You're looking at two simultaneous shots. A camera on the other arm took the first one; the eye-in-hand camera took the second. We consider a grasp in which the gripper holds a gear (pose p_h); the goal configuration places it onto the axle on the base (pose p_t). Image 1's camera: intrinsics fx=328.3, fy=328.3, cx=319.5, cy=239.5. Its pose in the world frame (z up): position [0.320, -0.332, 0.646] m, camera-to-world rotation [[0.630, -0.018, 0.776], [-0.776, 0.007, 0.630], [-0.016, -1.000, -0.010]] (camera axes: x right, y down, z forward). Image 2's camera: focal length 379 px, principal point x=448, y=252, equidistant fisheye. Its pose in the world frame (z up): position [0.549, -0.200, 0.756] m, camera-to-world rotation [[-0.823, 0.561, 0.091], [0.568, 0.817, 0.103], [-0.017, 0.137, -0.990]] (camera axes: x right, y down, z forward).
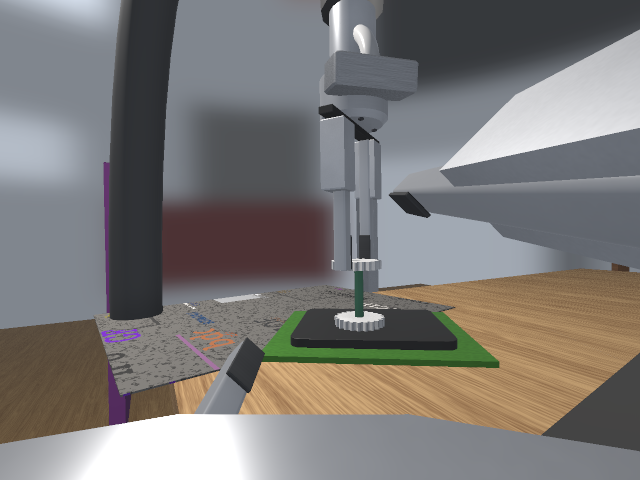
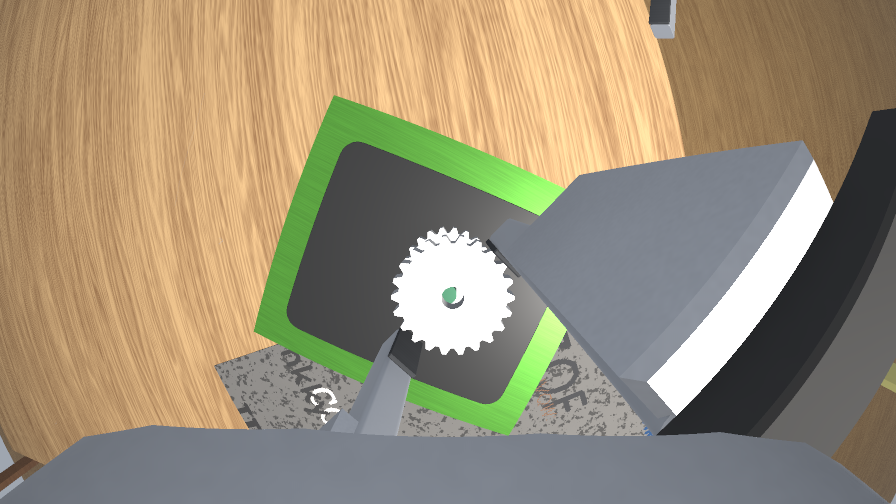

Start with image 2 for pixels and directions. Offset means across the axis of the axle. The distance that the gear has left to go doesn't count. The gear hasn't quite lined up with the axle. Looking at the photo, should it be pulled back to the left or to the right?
It should be pulled back to the left.

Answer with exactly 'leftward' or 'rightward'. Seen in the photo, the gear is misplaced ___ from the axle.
rightward

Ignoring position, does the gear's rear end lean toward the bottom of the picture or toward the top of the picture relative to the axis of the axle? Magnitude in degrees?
0.0 degrees

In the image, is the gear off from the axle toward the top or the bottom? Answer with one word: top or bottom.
top

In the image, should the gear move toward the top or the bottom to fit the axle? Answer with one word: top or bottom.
bottom
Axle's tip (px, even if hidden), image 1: x=358, y=268
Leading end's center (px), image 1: x=356, y=268
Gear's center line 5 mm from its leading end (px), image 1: x=356, y=263
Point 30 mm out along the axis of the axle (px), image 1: x=358, y=235
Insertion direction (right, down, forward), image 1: [0.02, 1.00, 0.01]
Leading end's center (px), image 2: x=452, y=293
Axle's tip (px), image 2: x=446, y=294
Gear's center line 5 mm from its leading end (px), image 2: x=452, y=296
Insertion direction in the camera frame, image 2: [0.02, -0.14, 0.99]
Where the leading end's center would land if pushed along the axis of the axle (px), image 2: x=452, y=292
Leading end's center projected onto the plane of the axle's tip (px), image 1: x=356, y=268
